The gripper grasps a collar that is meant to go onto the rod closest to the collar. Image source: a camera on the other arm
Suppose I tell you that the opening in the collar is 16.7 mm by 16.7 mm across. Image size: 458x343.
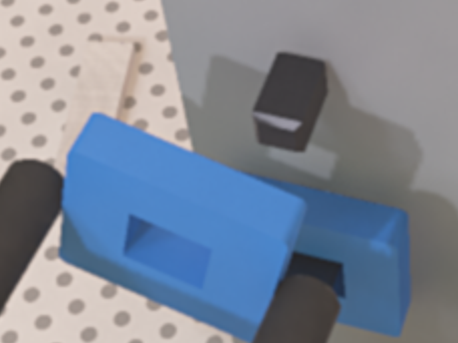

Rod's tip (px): x=276, y=137
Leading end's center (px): x=187, y=211
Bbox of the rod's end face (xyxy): [256, 121, 296, 152]
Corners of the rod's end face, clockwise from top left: x=256, y=121, x=293, y=130, x=296, y=152, x=259, y=144
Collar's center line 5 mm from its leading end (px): x=176, y=232
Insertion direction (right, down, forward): [0.27, -0.71, 0.65]
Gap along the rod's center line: 18.9 mm
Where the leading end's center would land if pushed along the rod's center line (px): x=222, y=133
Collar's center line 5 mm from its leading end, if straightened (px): x=178, y=233
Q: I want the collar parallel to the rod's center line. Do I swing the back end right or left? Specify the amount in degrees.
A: Right, 4°
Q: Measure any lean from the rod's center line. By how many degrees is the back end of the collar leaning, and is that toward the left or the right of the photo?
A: 4°, toward the left.
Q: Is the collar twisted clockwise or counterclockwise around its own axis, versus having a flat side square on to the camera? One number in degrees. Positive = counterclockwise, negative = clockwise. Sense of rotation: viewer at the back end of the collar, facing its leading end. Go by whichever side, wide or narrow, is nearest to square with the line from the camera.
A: 8
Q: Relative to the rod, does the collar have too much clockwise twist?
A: Yes.
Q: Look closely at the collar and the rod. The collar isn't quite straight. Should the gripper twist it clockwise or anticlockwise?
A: anticlockwise
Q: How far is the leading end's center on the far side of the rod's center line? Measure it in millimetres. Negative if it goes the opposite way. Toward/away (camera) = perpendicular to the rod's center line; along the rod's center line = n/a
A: 6.4
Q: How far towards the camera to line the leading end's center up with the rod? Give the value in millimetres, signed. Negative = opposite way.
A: 6.4
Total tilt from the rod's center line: 4°
